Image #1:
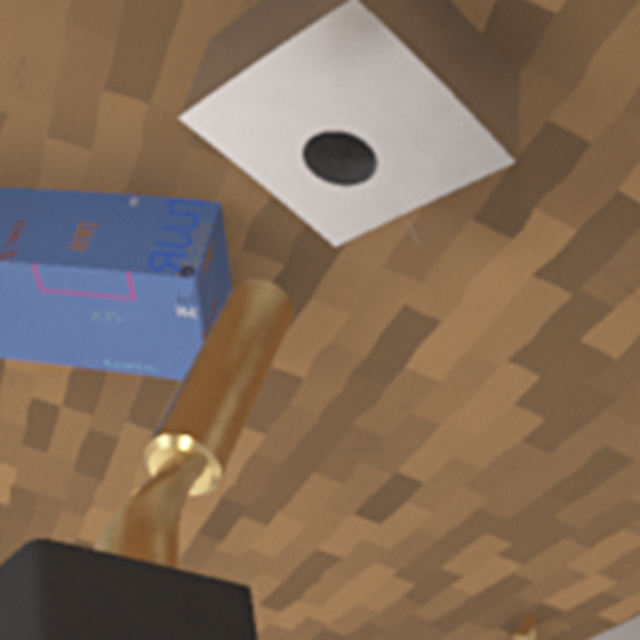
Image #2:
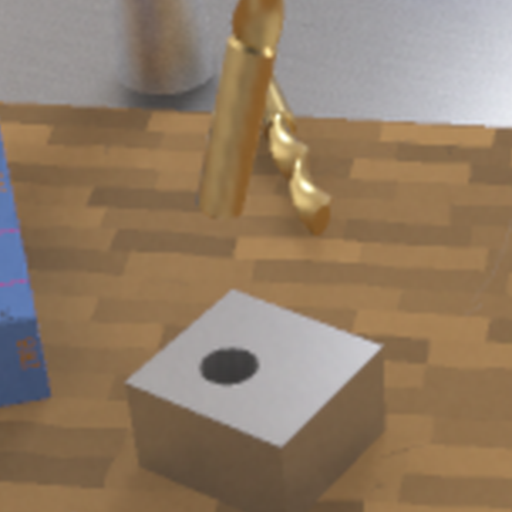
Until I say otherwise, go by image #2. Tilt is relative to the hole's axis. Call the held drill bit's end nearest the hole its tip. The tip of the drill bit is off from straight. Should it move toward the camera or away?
away

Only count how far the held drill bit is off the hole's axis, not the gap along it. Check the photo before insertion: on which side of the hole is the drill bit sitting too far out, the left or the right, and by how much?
The right, 1.1 mm

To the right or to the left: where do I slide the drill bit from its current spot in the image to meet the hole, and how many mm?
To the left, 1.1 mm

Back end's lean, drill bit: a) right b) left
a

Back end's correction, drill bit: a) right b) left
b

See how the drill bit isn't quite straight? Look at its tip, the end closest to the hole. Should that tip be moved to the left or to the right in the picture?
Right

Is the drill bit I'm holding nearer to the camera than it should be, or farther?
It's farther than it should be.

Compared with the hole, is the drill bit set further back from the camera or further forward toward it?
Further back
